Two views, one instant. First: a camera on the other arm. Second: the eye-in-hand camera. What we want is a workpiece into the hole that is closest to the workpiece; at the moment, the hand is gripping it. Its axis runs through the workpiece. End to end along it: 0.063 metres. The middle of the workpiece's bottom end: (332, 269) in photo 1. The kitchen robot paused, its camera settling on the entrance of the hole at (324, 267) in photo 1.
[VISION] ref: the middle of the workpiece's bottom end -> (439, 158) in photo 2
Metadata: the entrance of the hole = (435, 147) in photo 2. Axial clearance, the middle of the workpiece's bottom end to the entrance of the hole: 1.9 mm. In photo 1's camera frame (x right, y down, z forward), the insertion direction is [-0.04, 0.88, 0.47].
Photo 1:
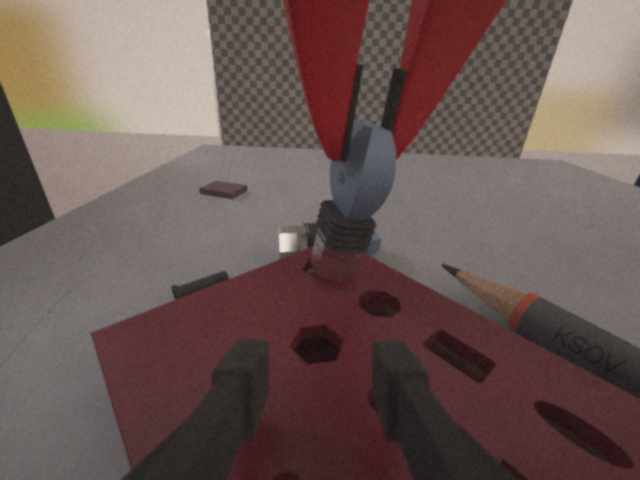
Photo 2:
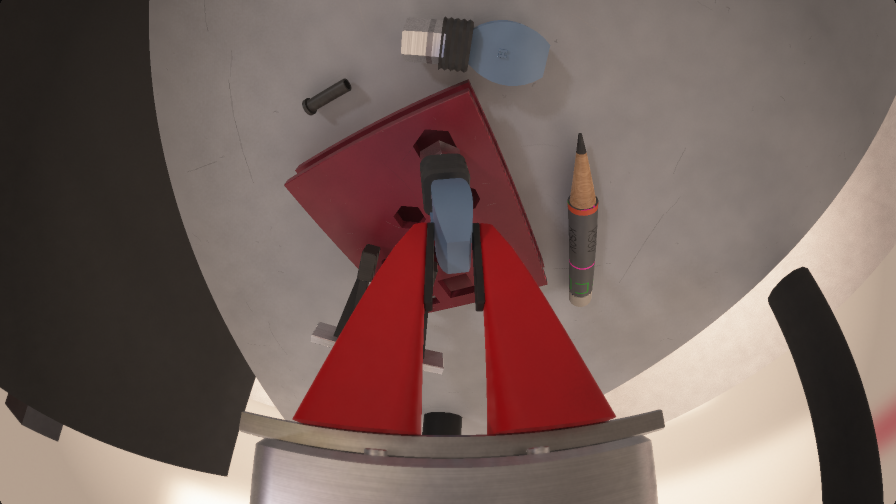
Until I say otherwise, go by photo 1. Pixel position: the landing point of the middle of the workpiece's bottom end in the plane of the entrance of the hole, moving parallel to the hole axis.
(331, 272)

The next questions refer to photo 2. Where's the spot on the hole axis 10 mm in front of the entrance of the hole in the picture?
(433, 157)

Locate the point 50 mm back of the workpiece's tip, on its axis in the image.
(453, 231)

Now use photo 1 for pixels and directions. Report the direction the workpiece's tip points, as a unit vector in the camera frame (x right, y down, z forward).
[-0.21, 0.87, 0.45]

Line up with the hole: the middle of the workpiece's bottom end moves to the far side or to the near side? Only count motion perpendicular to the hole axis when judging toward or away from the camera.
Far side

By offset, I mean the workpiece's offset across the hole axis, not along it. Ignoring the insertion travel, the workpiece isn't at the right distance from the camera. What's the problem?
It's too close to the camera.

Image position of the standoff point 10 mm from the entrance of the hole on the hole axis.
(325, 249)

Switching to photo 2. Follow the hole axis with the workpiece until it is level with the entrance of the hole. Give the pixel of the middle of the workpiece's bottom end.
(440, 156)

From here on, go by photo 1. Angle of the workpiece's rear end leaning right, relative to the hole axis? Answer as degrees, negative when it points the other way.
10

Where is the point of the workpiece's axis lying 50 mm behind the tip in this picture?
(362, 160)
